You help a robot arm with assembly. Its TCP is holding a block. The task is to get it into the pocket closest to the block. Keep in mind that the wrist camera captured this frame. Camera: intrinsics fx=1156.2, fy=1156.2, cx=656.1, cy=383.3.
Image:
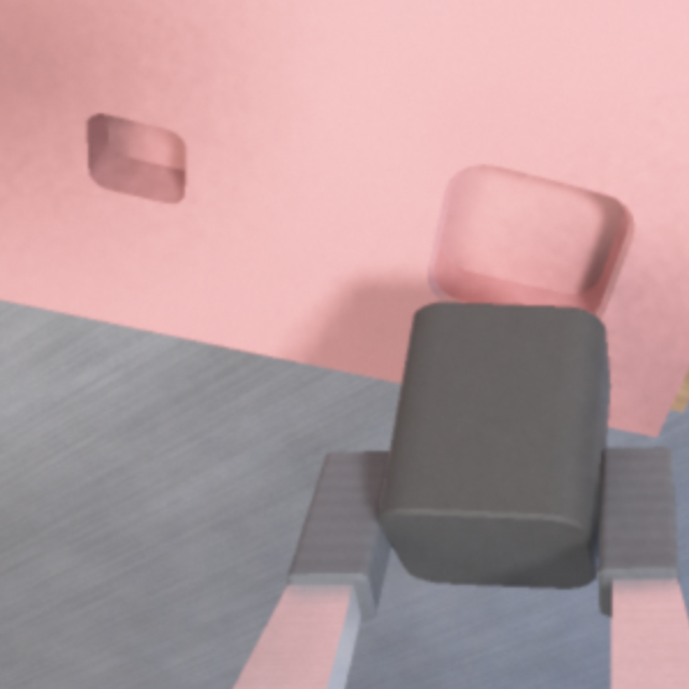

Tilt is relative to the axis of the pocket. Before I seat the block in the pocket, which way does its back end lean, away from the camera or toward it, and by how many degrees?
Away from the camera, by 16 degrees.
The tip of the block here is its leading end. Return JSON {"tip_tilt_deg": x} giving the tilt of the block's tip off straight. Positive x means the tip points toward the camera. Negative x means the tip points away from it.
{"tip_tilt_deg": 16}
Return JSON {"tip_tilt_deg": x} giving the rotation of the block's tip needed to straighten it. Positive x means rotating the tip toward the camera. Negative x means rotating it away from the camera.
{"tip_tilt_deg": -16}
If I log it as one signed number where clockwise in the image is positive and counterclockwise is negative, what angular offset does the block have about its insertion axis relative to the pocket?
-17°
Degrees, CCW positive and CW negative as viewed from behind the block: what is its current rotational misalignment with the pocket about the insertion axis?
17°
